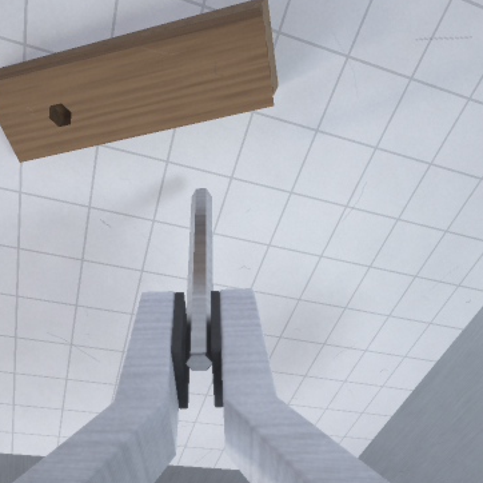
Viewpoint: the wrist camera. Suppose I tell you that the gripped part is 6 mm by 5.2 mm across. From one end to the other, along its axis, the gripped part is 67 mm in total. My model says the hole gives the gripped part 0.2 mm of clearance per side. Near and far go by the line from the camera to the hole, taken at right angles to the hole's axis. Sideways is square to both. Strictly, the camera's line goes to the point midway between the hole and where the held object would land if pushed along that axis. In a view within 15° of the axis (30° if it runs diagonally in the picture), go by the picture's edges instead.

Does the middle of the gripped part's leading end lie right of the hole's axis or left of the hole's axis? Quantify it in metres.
0.042 m right

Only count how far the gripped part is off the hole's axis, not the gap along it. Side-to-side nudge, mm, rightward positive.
-42 mm

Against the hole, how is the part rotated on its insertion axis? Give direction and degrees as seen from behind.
Clockwise 10°

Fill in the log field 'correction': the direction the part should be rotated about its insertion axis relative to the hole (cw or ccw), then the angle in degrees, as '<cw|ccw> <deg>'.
ccw 10

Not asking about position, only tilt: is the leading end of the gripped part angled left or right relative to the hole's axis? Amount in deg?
0°

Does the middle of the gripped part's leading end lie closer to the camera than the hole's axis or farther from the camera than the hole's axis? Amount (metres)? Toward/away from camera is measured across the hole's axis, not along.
0.009 m farther

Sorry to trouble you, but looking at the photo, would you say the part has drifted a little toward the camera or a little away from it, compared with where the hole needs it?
away
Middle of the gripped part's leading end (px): (201, 196)
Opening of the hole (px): (60, 115)
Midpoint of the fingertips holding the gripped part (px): (199, 321)
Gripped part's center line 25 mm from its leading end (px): (200, 243)
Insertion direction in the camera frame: [-0.03, -0.70, 0.72]
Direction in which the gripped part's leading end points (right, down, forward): [-0.03, -0.70, 0.72]
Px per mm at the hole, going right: 4.1
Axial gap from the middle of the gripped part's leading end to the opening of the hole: 0.002 m
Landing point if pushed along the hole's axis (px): (201, 192)
